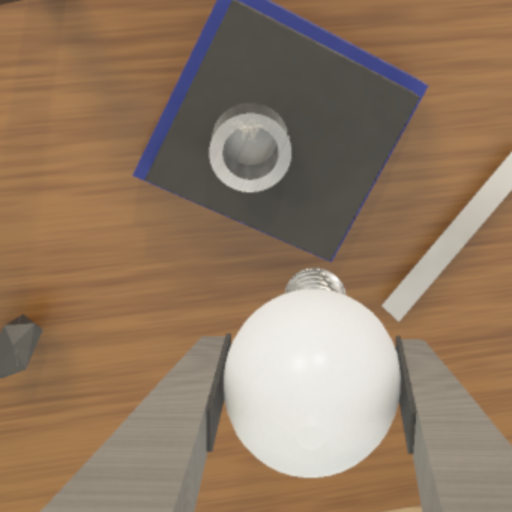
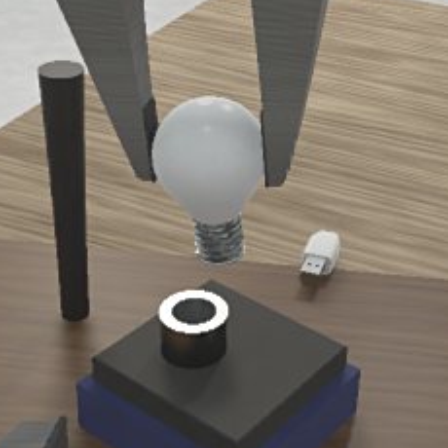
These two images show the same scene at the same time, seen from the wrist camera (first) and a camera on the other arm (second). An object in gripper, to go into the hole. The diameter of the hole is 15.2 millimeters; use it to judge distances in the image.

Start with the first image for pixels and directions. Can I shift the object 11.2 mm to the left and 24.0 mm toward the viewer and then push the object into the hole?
Not yet. Tilt the object's back end 6.2 degrees to the right, pivoting on its leading end. Then make that move, and guide it straight in.
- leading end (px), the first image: [314, 294]
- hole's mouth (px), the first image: [250, 153]
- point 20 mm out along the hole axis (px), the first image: [251, 175]
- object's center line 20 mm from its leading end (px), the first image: [313, 342]
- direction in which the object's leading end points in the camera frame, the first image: [-0.03, -0.24, 0.97]
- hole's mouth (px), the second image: [194, 310]
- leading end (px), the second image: [220, 254]
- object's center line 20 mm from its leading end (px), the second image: [214, 193]
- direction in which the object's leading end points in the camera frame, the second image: [0.03, 0.90, 0.43]
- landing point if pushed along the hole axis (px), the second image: [218, 361]
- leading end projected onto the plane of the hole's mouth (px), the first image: [301, 229]
